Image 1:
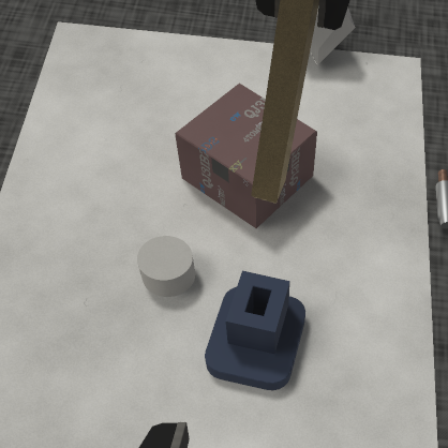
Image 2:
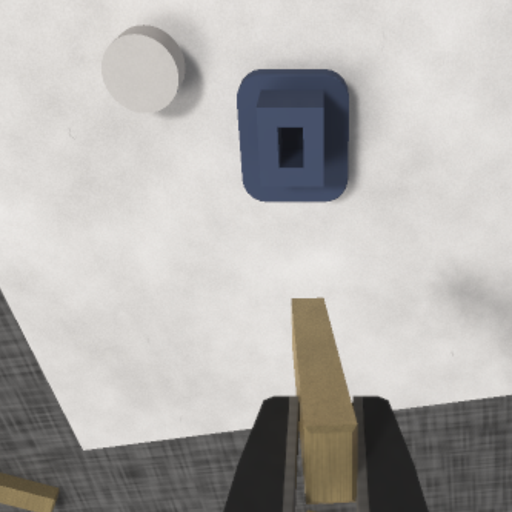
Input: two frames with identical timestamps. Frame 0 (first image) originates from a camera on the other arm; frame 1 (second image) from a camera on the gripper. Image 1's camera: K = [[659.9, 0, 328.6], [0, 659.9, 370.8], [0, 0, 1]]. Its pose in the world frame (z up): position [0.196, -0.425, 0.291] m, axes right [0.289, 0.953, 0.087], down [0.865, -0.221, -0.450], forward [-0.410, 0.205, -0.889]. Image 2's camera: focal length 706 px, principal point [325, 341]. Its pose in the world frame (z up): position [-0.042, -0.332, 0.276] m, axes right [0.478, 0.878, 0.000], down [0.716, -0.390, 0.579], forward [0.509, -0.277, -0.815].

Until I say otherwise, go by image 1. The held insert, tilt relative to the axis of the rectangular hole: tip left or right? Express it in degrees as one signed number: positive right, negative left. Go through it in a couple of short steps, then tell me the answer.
Tip at [268, 190]
50 mm back along its center line: [294, 36]
If it were straight, that would be at [269, 59]
The difference has a component of 26.1 px right
At about 3.69 px/mm, that's 26.1 / 3.69 = 7.1 mm
Its rear end leans asin(7.1 / 50) = 8° that way, so its tip points left
Answer: -8
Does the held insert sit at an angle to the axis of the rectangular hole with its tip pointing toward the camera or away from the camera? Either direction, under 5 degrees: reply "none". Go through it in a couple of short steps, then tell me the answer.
If it were straight, the held insert would be seen about 42° from end-on
It's seen about 57° from end-on
Its rear end leans 57 - 42 = 15° away from the camera, so its tip points toward the camera
Answer: Toward
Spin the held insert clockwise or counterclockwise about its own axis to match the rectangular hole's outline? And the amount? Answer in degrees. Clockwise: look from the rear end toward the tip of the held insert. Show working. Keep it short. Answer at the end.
Across its tip, its midline runs from [258, 187] to [277, 193]
Matched to the rectangular hole, that would run from [258, 187] to [277, 193]
So it's rolled about 0°
Answer: 0 degrees
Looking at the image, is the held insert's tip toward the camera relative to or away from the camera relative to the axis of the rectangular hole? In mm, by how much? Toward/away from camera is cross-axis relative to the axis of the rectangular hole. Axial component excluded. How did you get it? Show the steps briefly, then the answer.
Image 1: tip at [268, 190], rectangular hole at [258, 300]
Image 2: tip at [307, 323], rectangular hole at [291, 148]
Let g be the gap along the axis, d the offset away from image 1's camera, and s the offset to the right in image 1
s ≈ 3.9 mm
In image 1 it looks 36.6 mm out along the axis: 0.54 g + 0.84 d - 0.01 s = 36.6
In image 2 it looks 43.8 mm out along the axis: 0.35 g - 0.87 d - 0.36 s = 43.8
Solving: g = 91.4 mm, d = -15.2 mm
Answer: Toward, 15.2 mm
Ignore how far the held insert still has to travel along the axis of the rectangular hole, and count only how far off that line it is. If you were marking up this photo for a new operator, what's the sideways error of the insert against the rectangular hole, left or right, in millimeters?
Right, 3.9 mm
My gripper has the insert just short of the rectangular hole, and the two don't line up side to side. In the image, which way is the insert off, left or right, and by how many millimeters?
Right, 3.9 mm
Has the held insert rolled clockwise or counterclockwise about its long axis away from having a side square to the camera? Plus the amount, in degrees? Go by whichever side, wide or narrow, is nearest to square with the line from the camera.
Clockwise, 8 degrees
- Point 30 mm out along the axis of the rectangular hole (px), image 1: [257, 262]
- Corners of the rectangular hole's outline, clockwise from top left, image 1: [253, 286], [271, 290], [263, 315], [245, 311]
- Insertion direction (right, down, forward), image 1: [-0.09, 0.45, 0.89]
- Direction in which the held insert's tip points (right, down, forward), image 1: [-0.21, 0.66, 0.72]
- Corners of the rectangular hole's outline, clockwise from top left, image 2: [277, 128], [303, 128], [303, 167], [279, 167]
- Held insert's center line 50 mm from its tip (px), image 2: [320, 399]
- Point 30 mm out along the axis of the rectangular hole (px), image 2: [287, 181]
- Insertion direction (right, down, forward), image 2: [0.00, -0.58, 0.82]
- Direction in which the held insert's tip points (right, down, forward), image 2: [-0.07, -0.33, 0.94]
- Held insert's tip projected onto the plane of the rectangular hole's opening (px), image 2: [312, 185]
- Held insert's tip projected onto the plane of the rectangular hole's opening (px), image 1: [267, 329]
